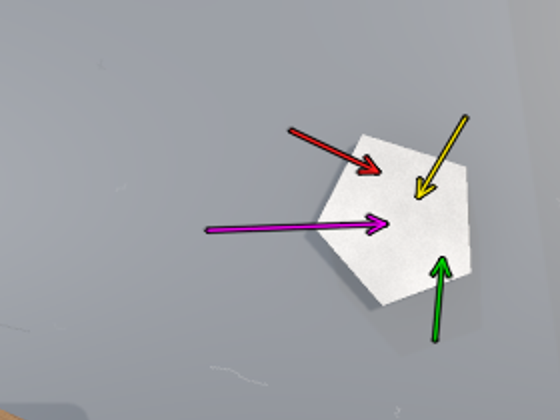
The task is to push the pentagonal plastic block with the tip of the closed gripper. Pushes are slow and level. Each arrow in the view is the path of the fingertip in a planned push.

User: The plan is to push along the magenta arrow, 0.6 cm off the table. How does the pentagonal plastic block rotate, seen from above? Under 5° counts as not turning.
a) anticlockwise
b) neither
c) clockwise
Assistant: b
